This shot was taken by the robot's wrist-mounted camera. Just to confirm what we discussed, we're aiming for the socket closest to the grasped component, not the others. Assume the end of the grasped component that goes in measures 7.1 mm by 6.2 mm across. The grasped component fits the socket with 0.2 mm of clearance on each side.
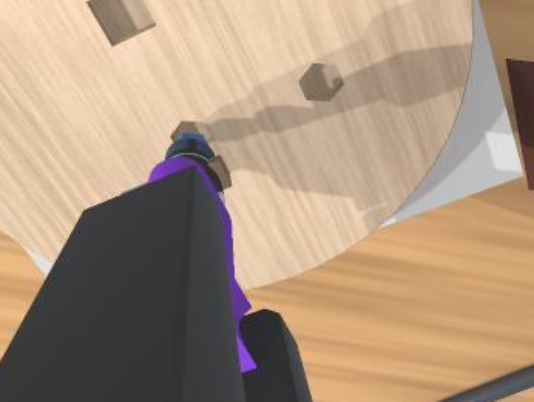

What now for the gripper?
It's lined up and straight, so slide it straight in.
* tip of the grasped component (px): (191, 145)
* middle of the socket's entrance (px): (191, 138)
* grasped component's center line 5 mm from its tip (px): (191, 161)
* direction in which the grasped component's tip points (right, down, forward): [0.00, -0.63, 0.78]
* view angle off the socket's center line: 30 degrees
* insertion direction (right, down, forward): [0.01, -0.63, 0.78]

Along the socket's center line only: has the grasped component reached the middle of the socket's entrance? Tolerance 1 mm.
no
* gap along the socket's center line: 2.6 mm
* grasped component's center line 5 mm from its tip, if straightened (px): (191, 161)
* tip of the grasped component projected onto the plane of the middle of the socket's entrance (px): (191, 138)
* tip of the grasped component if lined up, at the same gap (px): (191, 145)
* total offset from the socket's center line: 0.1 mm
